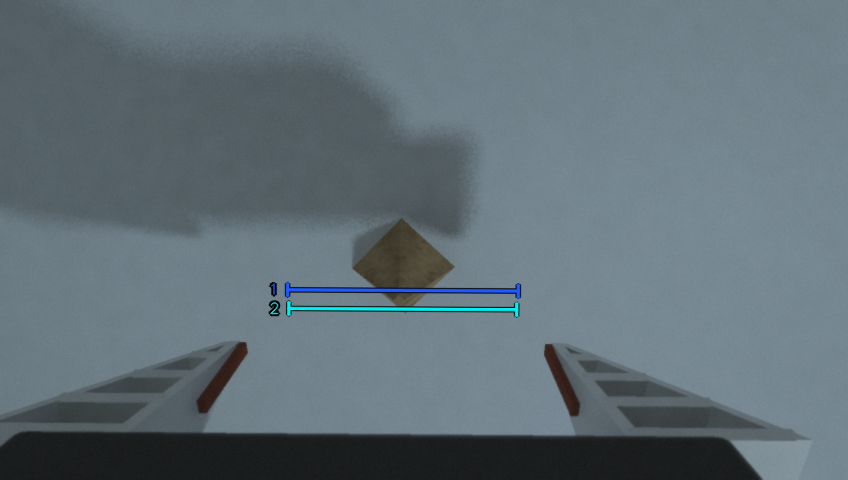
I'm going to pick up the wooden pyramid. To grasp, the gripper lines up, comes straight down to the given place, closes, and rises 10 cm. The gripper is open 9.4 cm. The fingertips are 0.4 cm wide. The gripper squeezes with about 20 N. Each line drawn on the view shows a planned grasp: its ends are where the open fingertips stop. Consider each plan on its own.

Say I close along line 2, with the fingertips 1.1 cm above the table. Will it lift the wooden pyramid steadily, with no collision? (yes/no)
no

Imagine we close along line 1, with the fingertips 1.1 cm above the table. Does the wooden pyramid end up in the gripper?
No.
